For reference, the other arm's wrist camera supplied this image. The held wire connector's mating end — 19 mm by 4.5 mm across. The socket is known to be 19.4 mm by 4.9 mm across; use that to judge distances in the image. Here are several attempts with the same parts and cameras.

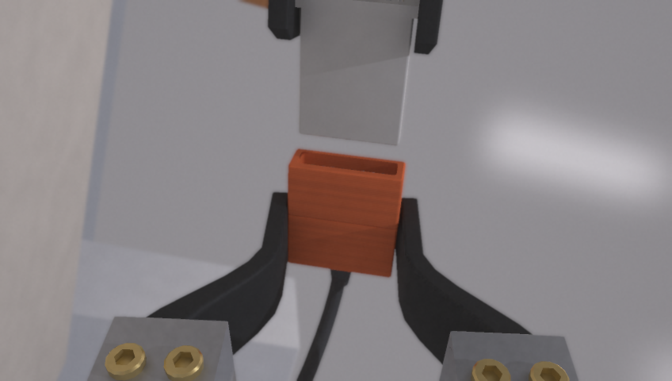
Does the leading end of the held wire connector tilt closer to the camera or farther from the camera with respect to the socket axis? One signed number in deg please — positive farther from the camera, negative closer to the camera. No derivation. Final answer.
0

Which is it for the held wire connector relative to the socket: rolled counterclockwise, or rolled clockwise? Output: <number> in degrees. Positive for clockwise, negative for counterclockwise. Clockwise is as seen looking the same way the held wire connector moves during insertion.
0

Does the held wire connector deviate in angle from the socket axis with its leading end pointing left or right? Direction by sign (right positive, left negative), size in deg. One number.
0

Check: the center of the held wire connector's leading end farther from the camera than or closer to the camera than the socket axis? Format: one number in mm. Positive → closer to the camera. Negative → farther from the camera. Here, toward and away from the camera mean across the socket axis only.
0

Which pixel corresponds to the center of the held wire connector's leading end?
[349, 135]

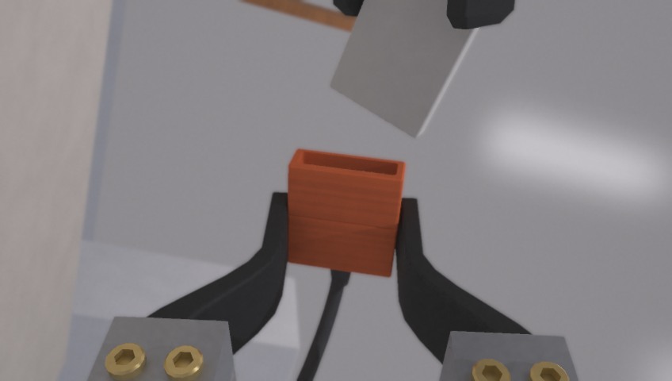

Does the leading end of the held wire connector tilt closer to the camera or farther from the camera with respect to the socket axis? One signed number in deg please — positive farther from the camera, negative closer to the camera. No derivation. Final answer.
2

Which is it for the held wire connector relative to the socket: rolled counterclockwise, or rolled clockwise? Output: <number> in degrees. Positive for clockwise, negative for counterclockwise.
18

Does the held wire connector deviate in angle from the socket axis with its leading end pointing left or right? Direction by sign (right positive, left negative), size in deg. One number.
-19

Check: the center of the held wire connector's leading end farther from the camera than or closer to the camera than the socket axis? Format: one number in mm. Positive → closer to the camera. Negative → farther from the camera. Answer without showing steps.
0

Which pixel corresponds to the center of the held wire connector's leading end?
[375, 109]

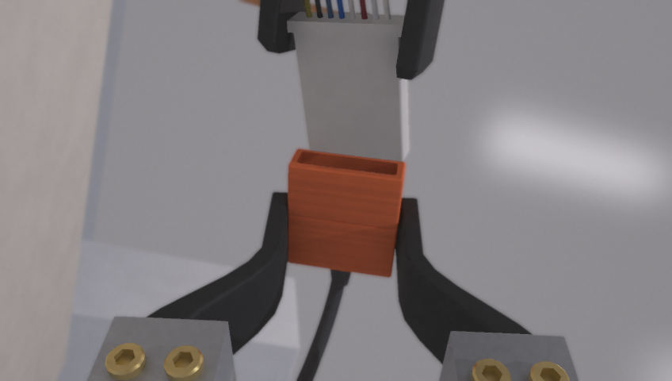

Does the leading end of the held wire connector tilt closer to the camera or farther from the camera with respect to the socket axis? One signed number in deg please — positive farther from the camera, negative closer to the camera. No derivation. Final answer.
3

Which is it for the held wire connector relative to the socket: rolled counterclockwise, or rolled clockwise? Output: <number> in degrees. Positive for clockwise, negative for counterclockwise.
12

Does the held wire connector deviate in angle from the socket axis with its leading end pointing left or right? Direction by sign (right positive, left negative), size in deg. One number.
8

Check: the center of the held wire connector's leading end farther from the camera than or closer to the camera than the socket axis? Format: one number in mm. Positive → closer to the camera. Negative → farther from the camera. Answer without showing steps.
1

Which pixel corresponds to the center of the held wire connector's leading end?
[358, 151]

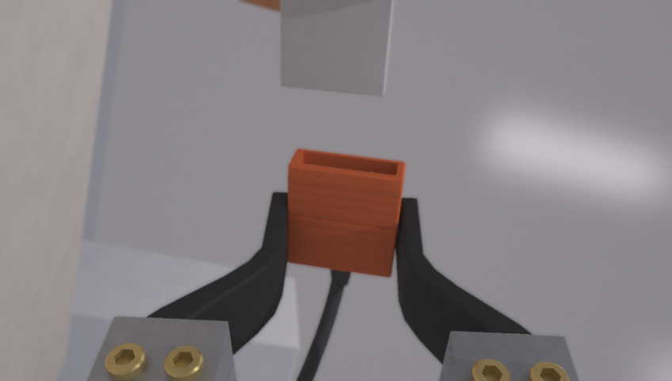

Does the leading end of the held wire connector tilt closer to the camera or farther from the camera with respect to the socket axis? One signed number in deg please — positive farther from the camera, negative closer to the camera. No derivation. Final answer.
0

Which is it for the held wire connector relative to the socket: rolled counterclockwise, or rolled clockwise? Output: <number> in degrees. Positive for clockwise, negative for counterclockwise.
-2

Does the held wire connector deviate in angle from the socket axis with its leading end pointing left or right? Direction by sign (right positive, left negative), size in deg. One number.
0

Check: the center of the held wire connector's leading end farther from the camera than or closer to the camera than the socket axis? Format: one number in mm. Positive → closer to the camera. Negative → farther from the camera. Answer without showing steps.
-2

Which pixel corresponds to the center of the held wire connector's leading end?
[333, 87]

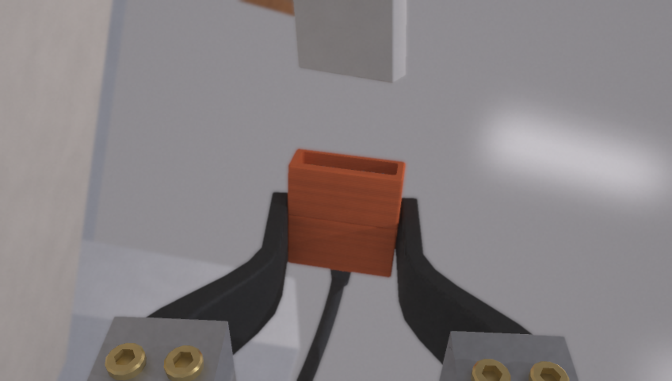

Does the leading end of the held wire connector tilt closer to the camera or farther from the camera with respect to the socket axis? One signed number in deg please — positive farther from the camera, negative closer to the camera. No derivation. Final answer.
-3

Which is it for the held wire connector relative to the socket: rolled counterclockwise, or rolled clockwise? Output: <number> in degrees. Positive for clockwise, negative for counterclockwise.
25

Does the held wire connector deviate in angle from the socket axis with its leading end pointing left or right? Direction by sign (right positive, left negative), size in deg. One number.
5

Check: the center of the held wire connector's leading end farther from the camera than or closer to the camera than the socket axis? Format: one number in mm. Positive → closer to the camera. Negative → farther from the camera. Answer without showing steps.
6

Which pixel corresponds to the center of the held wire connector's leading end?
[350, 72]

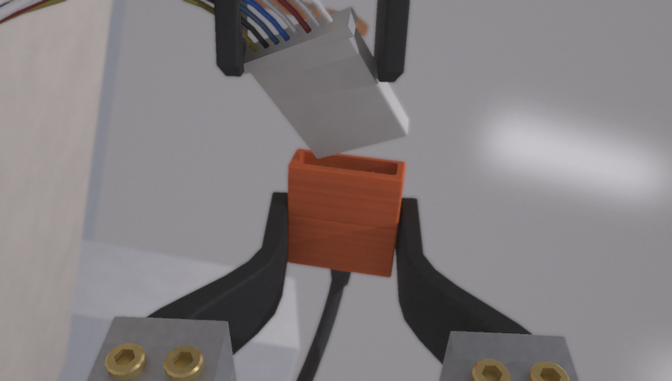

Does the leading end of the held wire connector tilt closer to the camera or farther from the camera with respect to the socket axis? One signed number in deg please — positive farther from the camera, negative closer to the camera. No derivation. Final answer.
20

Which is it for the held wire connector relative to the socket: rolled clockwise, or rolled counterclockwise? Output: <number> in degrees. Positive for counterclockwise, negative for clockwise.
-2

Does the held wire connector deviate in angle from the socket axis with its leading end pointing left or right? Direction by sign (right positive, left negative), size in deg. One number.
29

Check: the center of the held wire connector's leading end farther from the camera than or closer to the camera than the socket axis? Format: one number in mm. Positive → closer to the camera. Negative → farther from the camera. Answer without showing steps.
1

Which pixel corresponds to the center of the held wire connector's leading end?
[362, 140]

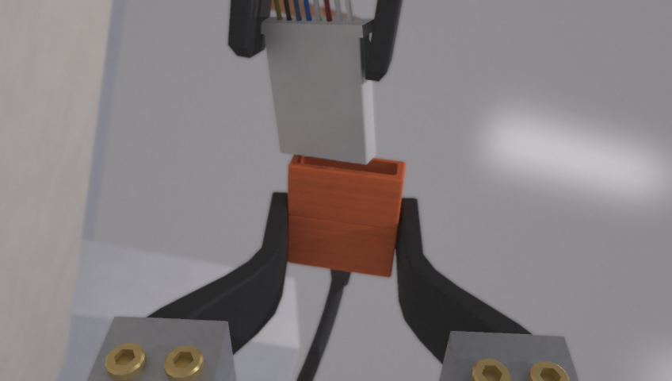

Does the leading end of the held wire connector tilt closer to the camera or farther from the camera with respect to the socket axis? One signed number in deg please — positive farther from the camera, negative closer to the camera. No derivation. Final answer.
-3

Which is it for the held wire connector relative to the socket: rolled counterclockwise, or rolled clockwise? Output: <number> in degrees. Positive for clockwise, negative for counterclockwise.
16

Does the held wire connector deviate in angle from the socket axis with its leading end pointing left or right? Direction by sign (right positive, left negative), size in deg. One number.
7

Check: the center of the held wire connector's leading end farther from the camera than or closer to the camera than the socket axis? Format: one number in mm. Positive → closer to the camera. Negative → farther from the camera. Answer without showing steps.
0

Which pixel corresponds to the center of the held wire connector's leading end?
[327, 154]

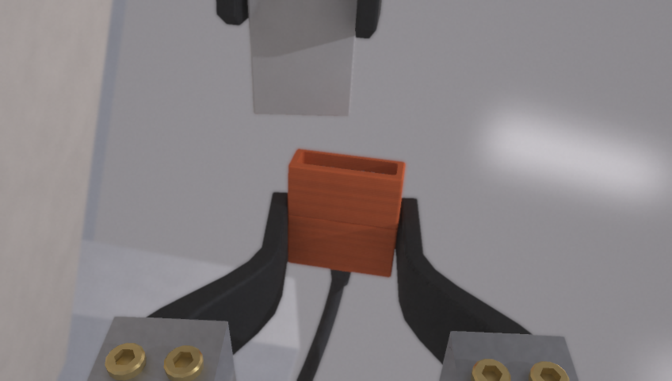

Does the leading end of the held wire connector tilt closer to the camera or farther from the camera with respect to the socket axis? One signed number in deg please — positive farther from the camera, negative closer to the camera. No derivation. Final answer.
7

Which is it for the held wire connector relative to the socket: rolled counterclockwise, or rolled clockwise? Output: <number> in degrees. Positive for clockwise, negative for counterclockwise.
-12

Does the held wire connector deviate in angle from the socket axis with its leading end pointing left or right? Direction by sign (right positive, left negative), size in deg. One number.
0

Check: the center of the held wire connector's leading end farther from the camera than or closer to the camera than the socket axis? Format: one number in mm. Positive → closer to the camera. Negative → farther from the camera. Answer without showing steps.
-8

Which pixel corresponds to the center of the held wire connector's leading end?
[301, 110]
